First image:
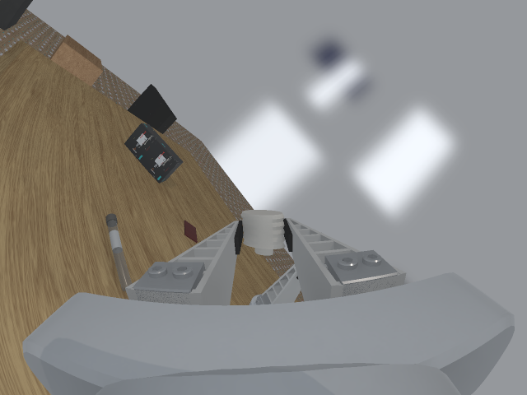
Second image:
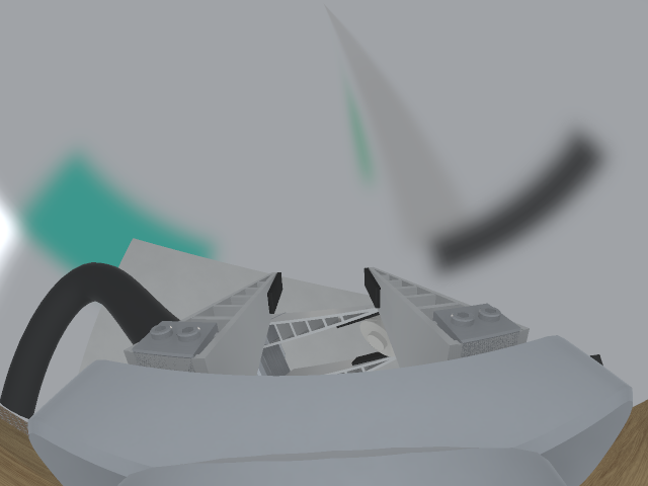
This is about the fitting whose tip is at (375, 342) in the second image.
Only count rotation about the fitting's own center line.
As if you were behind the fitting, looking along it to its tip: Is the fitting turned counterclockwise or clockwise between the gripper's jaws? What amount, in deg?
Clockwise, 27.0°
